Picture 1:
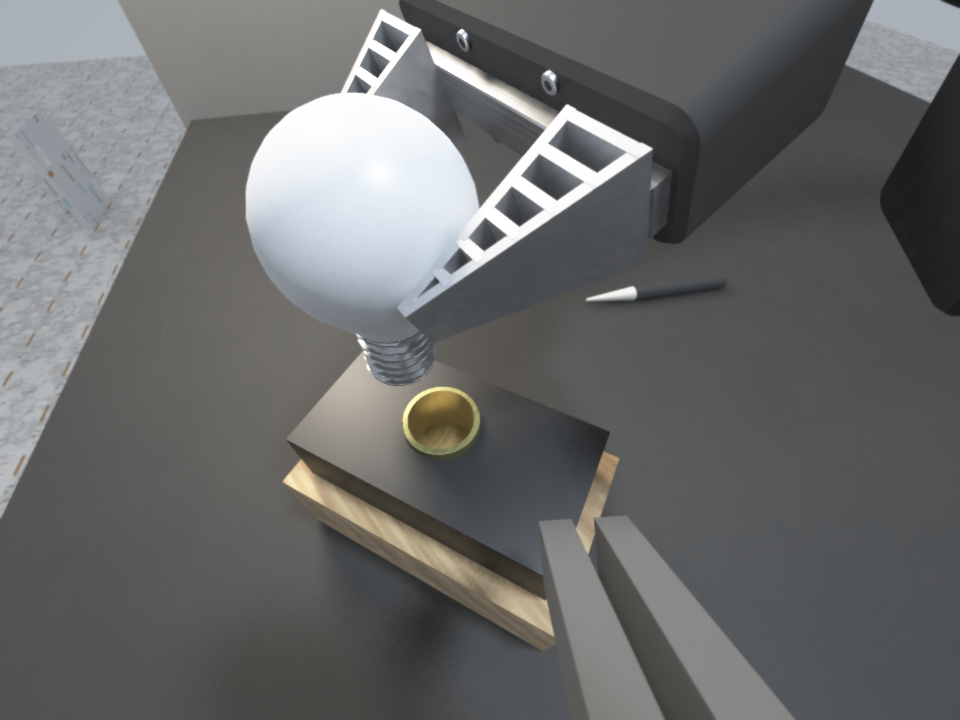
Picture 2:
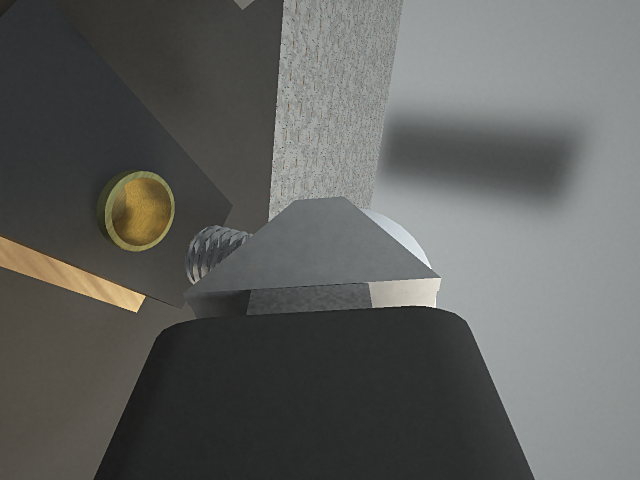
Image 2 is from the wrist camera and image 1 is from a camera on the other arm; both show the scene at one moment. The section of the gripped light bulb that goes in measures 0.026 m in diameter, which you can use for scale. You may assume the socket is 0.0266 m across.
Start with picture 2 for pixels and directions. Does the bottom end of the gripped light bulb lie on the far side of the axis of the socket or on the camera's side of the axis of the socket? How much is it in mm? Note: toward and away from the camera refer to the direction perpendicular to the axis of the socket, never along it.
Far side, 16.0 mm
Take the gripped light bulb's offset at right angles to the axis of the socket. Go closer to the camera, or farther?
Closer.
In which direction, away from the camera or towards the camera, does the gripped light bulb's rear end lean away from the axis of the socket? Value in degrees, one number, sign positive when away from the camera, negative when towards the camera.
-1
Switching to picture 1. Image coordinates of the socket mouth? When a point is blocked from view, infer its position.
(440, 418)
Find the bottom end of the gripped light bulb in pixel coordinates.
(402, 359)
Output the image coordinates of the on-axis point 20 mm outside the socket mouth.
(436, 389)
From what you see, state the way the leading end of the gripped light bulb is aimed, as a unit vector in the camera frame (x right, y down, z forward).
[-0.01, 0.60, 0.80]
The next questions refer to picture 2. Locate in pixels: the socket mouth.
(144, 212)
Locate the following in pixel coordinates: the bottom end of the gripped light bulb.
(206, 255)
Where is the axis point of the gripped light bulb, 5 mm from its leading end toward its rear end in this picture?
(216, 258)
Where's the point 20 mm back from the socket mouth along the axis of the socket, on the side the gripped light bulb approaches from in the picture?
(184, 222)
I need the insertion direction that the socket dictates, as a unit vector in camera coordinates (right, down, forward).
[-0.91, -0.21, 0.35]
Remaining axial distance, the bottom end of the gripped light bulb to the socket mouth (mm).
21.2 mm
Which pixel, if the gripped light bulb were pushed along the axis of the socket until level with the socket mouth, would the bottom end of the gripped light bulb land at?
(166, 244)
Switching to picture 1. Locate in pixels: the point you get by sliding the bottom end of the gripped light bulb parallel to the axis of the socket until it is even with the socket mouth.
(409, 391)
